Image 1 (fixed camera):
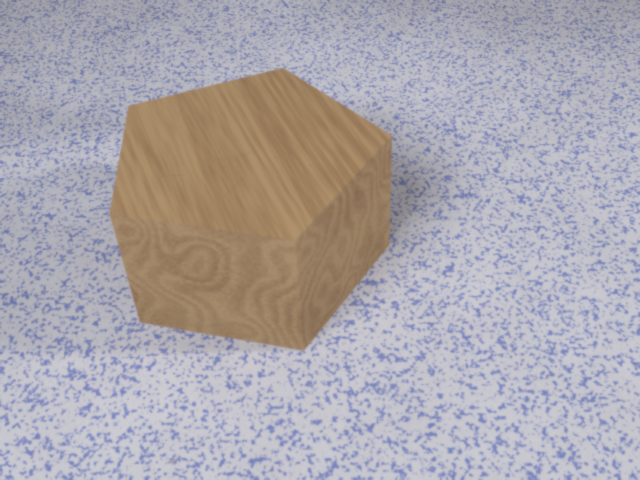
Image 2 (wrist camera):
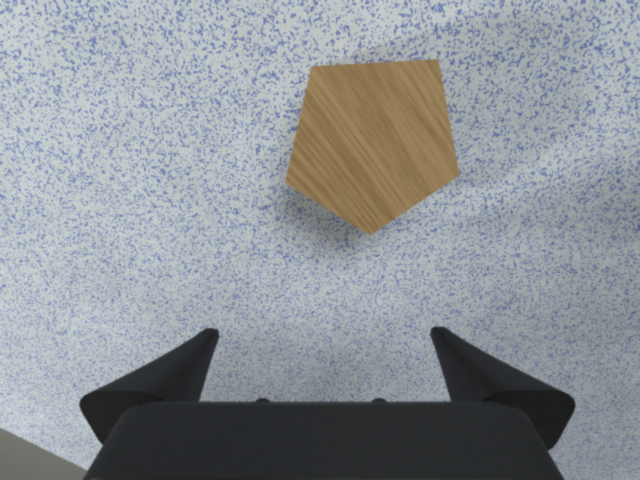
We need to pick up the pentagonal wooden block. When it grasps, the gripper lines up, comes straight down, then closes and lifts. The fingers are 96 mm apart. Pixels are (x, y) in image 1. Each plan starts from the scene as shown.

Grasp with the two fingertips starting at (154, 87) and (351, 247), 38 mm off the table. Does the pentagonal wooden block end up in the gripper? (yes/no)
yes

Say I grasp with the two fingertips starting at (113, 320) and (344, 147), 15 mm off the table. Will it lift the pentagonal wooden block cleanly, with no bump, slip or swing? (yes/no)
yes

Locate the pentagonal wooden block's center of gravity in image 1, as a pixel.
(249, 203)
